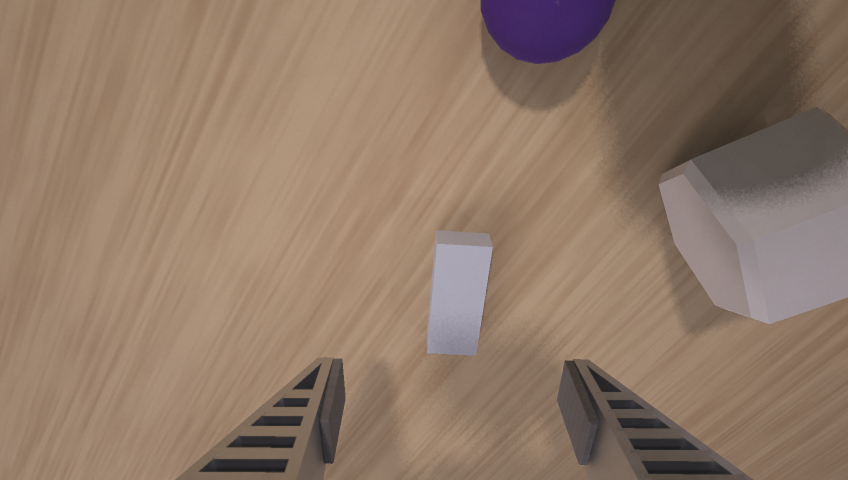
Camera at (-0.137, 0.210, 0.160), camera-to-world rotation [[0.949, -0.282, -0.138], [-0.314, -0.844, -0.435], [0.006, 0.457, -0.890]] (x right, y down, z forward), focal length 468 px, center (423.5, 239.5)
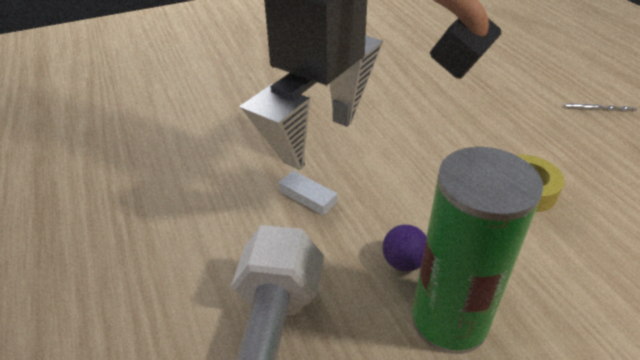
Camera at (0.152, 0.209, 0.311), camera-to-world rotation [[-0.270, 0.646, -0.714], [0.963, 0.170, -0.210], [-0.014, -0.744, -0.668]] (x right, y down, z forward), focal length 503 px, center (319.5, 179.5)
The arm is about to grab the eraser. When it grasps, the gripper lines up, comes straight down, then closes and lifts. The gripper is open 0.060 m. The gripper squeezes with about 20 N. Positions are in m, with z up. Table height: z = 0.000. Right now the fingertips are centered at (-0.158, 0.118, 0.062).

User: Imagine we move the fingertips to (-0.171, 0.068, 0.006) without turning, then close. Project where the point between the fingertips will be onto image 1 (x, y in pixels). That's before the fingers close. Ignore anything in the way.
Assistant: (449, 374)

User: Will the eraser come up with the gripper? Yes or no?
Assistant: No
